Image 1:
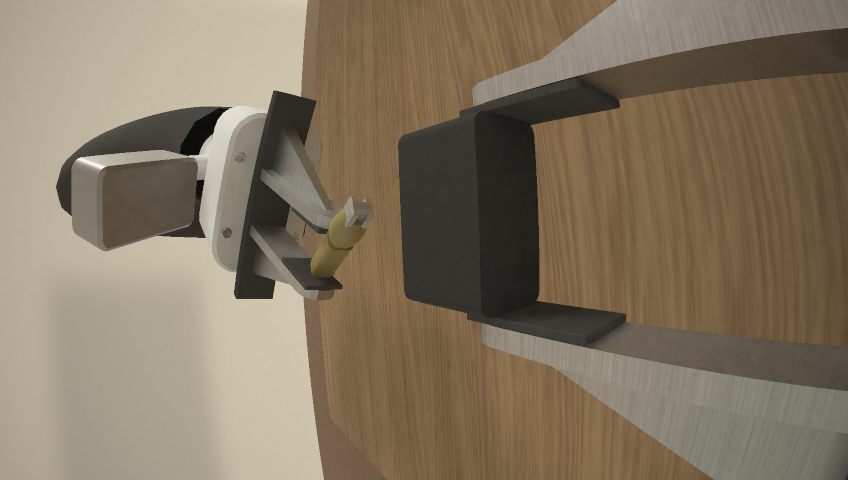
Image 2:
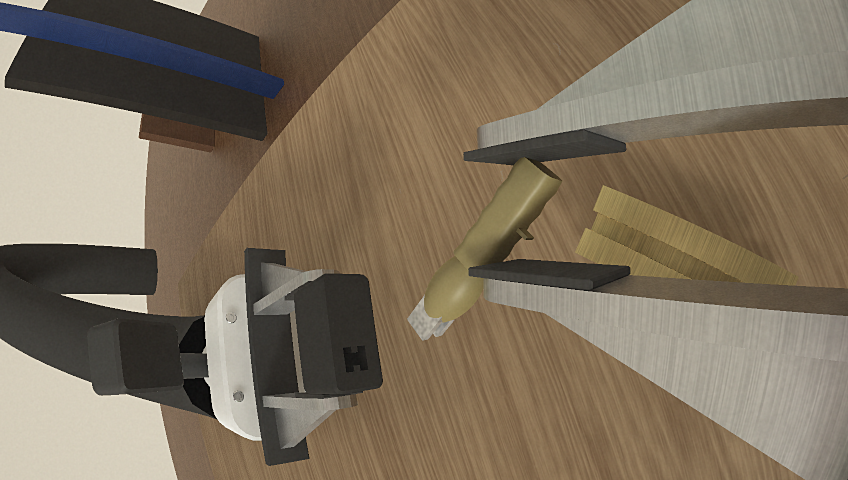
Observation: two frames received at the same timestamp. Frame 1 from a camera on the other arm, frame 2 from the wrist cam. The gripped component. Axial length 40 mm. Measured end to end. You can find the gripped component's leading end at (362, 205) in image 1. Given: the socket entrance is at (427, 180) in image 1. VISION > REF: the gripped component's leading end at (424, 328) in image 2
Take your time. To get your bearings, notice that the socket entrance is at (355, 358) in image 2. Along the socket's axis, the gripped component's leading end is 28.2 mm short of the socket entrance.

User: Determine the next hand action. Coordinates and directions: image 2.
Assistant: Tilt the gripped component's tail end 30 degrees down in the image and 6 degrees closer to the camera, pivoting on its tip. Roll it 8 degrees clockwise, as seen from its tail end. Shift the gripped component 3.6 mm down in the image and 1.3 mm closer to the camera. Then push it straight in.

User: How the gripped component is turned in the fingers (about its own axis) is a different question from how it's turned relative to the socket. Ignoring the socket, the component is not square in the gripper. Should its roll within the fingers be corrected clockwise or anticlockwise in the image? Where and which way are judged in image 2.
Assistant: Anticlockwise

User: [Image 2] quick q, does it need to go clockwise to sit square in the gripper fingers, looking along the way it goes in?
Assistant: no
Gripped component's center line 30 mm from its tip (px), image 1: (329, 256)
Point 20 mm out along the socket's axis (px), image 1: (375, 188)
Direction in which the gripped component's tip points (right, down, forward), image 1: [0.47, -0.48, -0.74]
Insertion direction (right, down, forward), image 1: [0.61, 0.02, -0.79]
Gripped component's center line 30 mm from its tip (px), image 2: (510, 213)
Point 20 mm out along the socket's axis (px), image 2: (400, 350)
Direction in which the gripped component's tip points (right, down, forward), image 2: [-0.49, 0.75, 0.44]
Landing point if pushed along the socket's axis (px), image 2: (356, 344)
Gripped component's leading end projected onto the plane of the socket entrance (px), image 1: (431, 198)

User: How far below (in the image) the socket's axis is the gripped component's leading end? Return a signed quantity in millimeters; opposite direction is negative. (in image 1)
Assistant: 3.8

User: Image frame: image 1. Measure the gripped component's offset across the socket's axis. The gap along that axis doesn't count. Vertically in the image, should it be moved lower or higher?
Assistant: Higher
